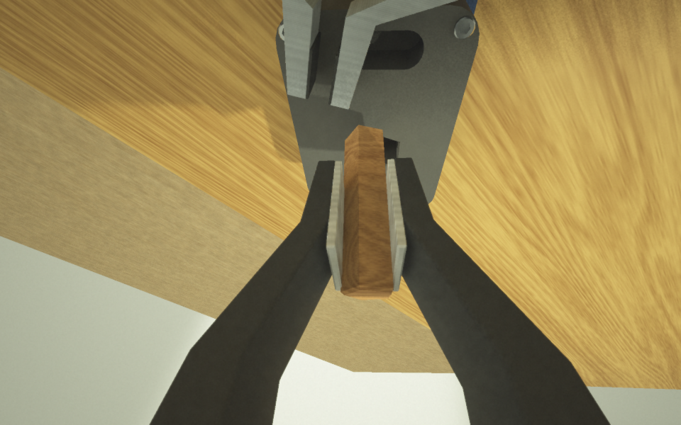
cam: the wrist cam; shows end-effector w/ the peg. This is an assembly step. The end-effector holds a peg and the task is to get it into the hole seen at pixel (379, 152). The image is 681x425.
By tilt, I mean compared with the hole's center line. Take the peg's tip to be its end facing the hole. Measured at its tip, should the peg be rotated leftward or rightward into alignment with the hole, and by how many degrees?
Rightward, 8°

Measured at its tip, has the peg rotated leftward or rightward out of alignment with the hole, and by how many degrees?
Leftward, 8°

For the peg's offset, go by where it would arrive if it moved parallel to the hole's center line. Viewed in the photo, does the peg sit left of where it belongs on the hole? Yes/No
Yes

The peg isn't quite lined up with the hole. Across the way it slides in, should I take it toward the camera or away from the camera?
away

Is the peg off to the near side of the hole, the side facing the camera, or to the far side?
near

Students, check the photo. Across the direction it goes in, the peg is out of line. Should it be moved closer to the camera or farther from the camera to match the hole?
Farther

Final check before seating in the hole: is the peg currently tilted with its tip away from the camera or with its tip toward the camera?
It is tilted with its tip 11° toward the camera.
